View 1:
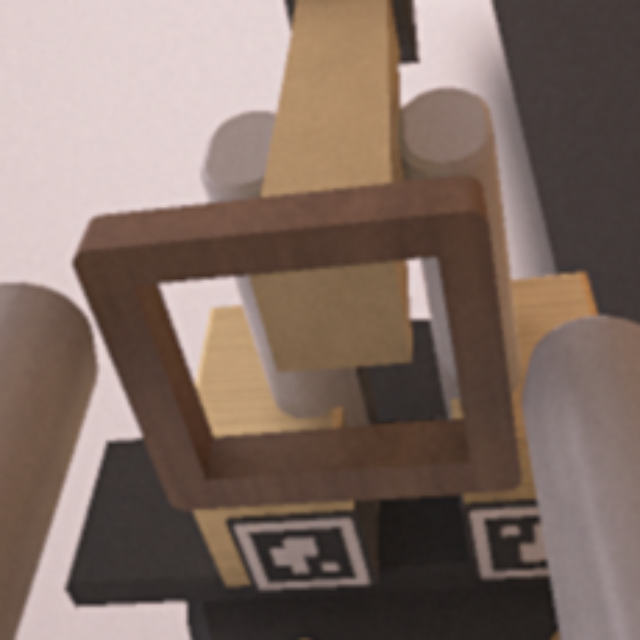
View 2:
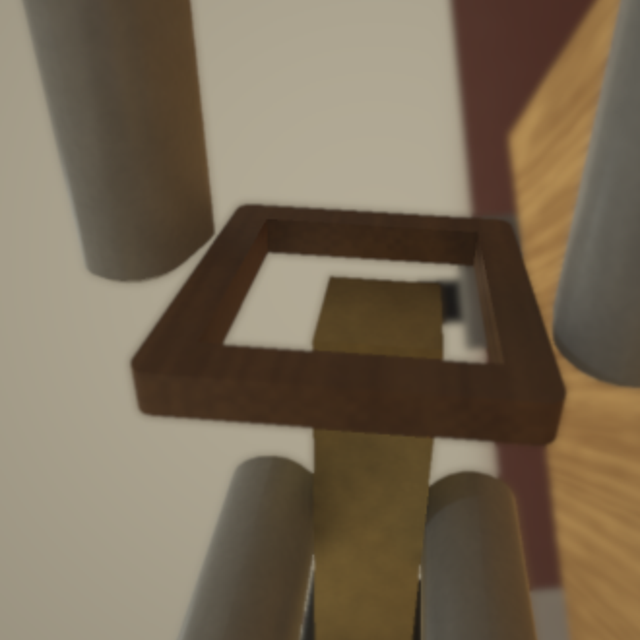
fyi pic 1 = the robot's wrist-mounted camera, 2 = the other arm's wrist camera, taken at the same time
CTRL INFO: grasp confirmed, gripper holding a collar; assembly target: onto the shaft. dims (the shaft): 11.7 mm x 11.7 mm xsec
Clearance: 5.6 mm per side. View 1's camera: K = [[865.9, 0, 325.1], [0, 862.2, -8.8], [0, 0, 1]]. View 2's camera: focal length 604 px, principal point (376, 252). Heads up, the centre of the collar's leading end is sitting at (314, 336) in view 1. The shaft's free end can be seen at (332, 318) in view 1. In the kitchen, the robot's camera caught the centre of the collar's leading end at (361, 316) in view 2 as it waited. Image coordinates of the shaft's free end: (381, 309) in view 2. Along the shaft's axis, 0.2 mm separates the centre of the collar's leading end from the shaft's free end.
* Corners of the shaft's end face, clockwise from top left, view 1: (247, 272), (392, 258), (412, 361), (277, 372)
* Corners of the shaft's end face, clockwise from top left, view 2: (329, 275), (440, 283), (444, 349), (311, 340)
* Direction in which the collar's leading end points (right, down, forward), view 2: [-0.04, 0.89, 0.45]
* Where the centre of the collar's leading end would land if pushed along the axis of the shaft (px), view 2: (361, 317)
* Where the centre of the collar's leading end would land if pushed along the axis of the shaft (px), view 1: (314, 335)
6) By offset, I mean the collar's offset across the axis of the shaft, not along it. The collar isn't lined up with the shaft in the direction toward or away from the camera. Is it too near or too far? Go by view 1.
Too far
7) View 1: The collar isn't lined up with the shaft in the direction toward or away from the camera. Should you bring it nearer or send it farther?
Nearer
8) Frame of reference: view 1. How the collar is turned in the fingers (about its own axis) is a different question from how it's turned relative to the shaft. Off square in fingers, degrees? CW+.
-12°
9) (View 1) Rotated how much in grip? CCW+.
+12°
